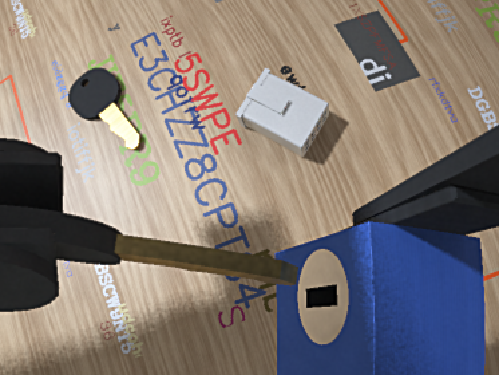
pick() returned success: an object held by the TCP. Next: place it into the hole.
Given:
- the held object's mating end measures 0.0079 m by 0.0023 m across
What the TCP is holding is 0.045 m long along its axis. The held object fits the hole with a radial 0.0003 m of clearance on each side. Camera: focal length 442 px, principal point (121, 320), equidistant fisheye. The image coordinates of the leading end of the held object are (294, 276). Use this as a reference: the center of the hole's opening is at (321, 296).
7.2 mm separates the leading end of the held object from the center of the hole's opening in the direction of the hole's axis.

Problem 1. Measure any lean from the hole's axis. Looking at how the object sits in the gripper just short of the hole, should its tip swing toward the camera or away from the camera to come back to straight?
Its tip should swing 13° away from the camera.
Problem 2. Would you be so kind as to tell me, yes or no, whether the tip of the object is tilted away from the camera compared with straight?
No
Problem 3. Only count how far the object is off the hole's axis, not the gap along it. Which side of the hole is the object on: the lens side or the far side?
the lens side
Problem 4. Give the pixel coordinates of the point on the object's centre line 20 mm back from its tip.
(143, 251)
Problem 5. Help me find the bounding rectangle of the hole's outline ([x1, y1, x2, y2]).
[306, 284, 338, 308]
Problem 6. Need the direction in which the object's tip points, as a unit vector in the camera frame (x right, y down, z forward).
[0.98, 0.15, -0.09]
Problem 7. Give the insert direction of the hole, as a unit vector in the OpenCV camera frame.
[0.99, -0.01, 0.13]
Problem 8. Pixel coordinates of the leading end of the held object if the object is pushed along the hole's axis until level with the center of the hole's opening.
(338, 277)
